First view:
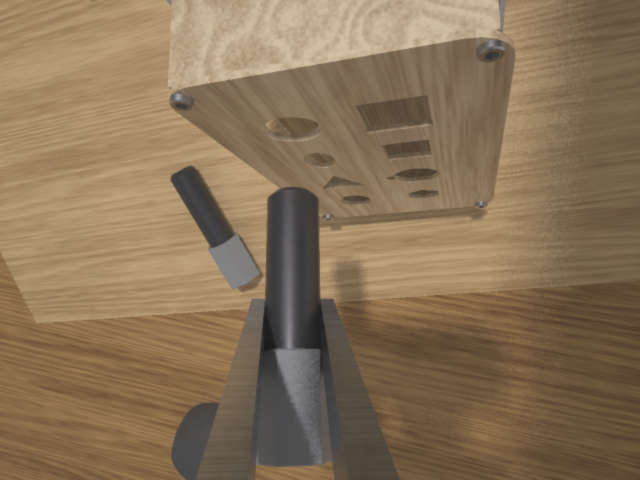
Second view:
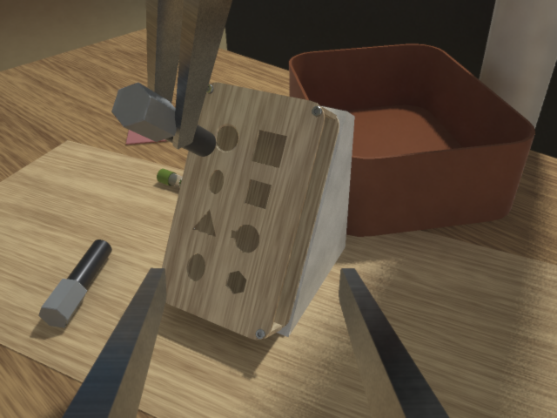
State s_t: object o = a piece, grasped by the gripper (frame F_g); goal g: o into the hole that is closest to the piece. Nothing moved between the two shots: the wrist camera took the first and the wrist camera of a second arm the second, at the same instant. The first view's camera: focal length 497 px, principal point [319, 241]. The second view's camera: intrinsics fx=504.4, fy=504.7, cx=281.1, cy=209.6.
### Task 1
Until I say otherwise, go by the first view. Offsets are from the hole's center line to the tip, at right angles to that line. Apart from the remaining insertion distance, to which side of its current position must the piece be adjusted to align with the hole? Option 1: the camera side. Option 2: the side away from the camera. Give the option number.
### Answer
1
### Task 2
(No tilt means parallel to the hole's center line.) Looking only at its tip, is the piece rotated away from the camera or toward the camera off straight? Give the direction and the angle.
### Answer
Away from the camera, 8°
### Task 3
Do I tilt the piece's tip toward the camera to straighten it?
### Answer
Yes.
